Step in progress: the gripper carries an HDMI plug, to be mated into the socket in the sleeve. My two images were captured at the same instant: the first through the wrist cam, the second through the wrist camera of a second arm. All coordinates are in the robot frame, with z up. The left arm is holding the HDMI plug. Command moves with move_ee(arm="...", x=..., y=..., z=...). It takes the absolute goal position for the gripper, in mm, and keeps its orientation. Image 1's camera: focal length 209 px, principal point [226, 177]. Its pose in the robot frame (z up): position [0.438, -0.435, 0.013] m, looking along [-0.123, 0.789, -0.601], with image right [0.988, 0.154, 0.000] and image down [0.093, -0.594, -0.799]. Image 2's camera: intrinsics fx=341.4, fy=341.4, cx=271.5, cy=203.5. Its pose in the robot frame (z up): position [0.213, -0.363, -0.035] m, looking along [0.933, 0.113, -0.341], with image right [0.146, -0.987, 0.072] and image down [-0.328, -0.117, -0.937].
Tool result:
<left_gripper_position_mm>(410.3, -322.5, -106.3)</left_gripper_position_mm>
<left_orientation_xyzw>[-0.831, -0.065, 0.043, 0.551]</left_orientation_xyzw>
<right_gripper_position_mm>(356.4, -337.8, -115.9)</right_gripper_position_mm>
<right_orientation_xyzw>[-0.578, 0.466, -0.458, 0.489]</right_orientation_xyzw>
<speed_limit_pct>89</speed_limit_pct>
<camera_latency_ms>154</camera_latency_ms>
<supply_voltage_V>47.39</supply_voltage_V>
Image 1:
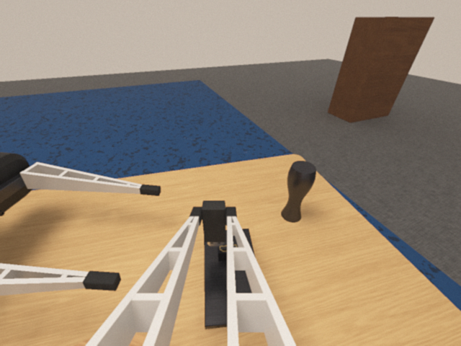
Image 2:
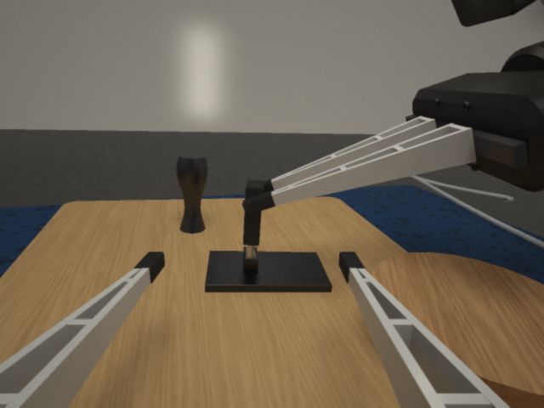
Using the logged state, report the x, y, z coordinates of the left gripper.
(410.3, -322.5, -106.3)
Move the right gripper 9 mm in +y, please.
move_ee(arm="right", x=356.4, y=-328.8, z=-115.9)
